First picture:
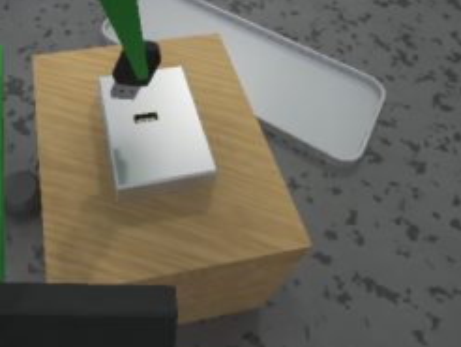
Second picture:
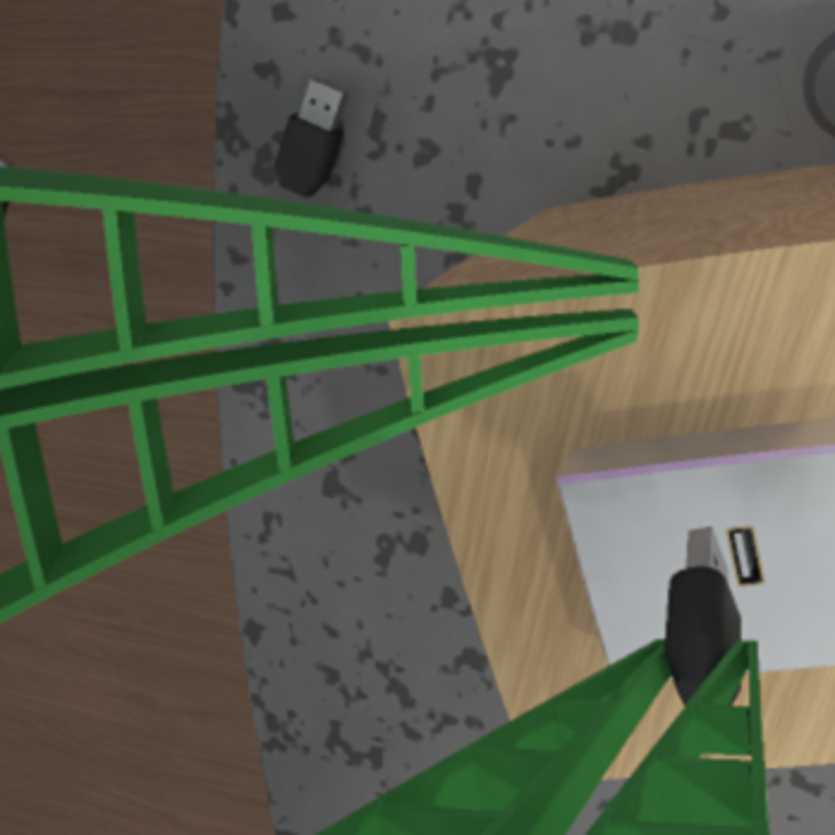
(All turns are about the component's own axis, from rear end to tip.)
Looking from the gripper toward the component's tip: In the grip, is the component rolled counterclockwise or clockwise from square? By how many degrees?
Counterclockwise, 3.9°
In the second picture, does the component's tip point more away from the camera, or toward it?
Away
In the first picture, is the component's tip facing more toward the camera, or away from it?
Away
